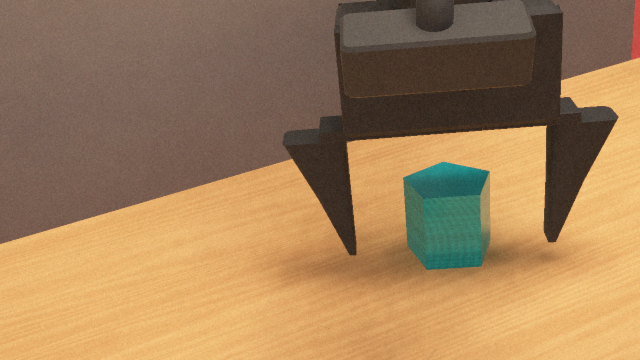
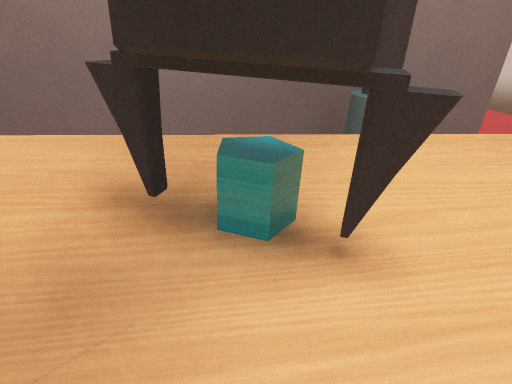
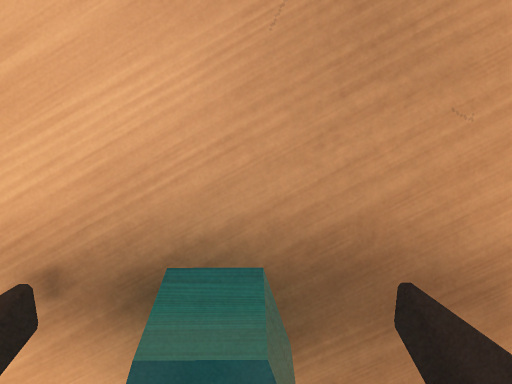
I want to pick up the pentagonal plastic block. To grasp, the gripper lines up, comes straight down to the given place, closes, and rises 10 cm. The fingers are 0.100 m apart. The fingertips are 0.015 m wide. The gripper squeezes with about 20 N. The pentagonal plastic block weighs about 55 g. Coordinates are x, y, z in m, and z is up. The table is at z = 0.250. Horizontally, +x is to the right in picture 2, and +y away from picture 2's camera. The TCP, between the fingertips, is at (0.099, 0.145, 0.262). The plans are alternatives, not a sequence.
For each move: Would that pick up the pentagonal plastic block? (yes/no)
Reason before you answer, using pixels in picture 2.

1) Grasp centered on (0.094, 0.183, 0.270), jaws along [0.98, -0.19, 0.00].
Open fingertips: (164, 159) and (320, 178)
Their height above the table: 0.020 m
Way in: clear.
The fingers overlap it by 0.022 m from their tips.
They meet a corner or a slope.
That's too steep for friction to hold.
Answer: no

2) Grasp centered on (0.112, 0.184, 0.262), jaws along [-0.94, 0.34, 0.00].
Open fingertips: (197, 168) and (346, 197)
Their height above the table: 0.012 m
Way in: clear.
The fingers overlap it by 0.031 m from their tips.
They meet a corner or a slope.
That's too steep for friction to hold.
Answer: no
